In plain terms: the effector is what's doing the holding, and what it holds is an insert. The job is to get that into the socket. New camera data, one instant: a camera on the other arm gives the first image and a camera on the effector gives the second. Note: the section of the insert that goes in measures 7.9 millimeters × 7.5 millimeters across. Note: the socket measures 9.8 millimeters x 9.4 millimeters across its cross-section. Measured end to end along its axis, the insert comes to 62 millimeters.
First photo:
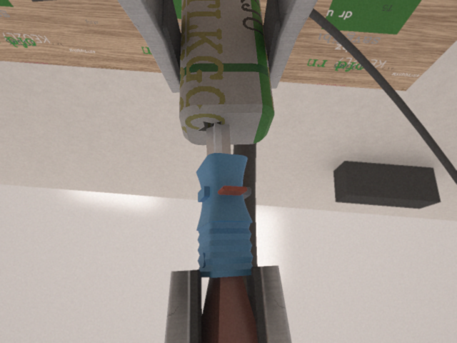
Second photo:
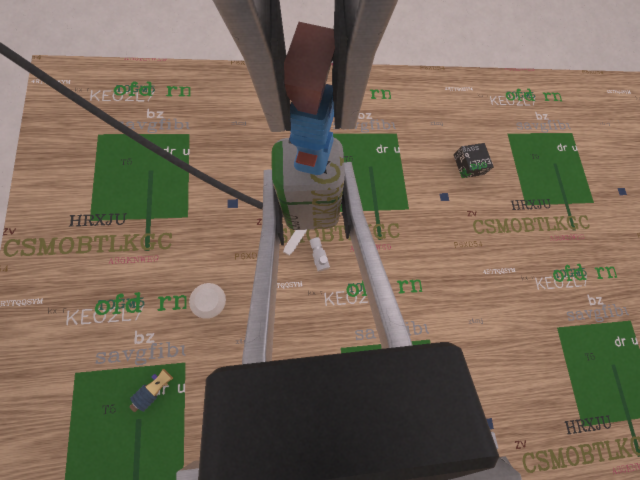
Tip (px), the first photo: (218, 128)
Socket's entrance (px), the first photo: (212, 127)
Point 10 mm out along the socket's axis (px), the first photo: (213, 155)
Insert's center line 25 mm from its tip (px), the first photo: (221, 203)
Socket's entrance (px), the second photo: (319, 165)
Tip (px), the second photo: (314, 167)
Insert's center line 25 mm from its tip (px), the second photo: (313, 134)
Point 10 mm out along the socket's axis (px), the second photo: (319, 153)
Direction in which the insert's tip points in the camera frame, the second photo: [0.00, 0.28, 0.96]
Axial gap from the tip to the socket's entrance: 1.0 mm
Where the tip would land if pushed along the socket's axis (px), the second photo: (314, 168)
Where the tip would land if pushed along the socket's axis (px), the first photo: (218, 125)
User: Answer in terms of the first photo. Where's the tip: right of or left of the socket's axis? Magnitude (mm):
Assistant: 2.0 mm right
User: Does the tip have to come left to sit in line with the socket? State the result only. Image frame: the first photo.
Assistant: Yes
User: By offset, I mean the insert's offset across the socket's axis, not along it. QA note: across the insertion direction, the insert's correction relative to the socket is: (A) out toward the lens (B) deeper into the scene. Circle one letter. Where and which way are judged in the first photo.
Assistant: B
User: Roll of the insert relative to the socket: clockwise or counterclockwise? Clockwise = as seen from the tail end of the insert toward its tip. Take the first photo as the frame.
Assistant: Clockwise
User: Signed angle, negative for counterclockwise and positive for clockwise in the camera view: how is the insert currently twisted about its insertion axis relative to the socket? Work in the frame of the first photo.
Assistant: 17°
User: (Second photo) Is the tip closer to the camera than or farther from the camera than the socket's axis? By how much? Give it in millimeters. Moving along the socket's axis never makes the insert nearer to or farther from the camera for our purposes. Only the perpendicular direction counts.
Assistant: 1.6 mm closer
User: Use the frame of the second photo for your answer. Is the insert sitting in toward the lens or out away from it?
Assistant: in
